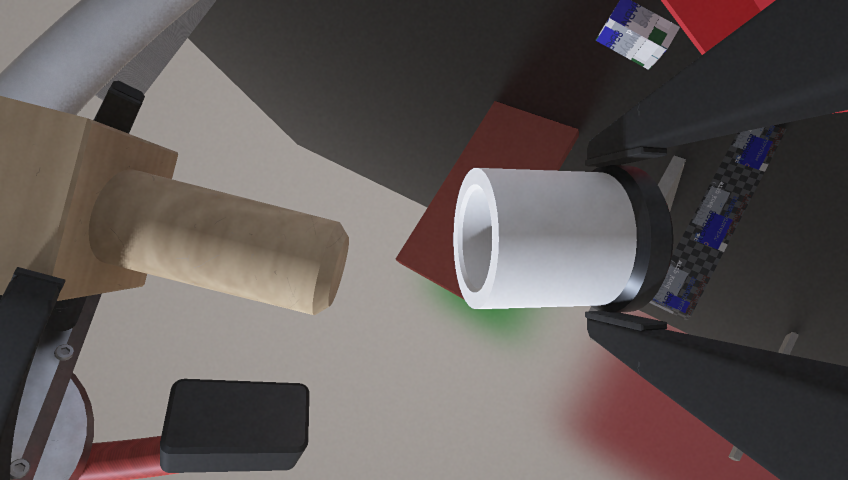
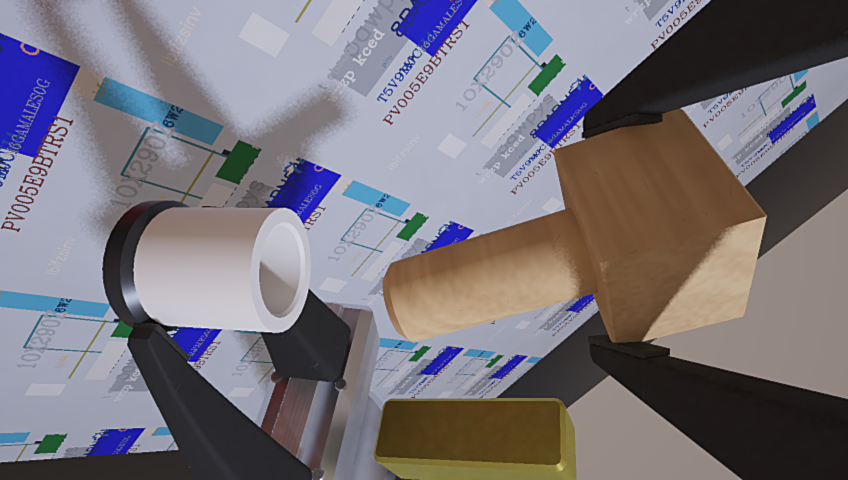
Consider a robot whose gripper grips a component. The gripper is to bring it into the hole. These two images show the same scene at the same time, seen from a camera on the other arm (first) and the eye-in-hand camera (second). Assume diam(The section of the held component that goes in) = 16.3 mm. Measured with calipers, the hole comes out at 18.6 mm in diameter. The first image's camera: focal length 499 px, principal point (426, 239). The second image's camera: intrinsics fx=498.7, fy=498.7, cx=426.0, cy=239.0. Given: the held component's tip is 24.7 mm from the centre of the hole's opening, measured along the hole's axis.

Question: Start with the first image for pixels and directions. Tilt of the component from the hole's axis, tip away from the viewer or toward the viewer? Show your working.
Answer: If it were straight, the component would be seen about 87° from end-on
It's seen about 97° from end-on
Its tail end leans 97 - 87 = 10° away from the viewer, so its tip points toward the viewer
Final answer: toward
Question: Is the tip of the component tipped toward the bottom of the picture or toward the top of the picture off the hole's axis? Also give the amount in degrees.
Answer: down, 15°
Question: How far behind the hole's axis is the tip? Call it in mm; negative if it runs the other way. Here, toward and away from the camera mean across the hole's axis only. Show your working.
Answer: The first image: tip at (339, 271), hole at (473, 238)
The second image: tip at (394, 304), hole at (284, 269)
Let g be the gap along the axis, d the offset away from the first image's camera, and s the offset downward in the first image
s ≈ 5.7 mm
In the first image it looks 22.7 mm out along the axis: 0.95 g + 0.32 d - 0.01 s = 22.7
In the second image it looks 21.4 mm out along the axis: 0.89 g - 0.39 d - 0.25 s = 21.4
Solving: g = 24.7 mm, d = -2.2 mm
Final answer: -2.2
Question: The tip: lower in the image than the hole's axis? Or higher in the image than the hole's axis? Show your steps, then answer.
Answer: Tip at (339, 271), hole at (473, 238)
Gap along the axis ≈ 24.7 mm
Pushed straight in, it lands at (477, 269)
Its miss has a component of 31.1 px toward the bottom of the picture
Scale that way ≈ 5.44 px/mm
Offset = 31.1 / 5.44 = 5.7 mm
Final answer: lower
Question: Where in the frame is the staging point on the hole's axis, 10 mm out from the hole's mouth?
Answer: (420, 238)
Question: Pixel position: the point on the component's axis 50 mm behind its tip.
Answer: (48, 198)
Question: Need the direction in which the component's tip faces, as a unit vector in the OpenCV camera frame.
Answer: [0.97, 0.25, 0.03]
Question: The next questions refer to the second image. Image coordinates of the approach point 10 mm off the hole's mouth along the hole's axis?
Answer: (328, 271)
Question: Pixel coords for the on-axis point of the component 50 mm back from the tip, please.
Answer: (652, 229)
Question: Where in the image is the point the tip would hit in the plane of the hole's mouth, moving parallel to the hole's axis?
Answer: (280, 298)
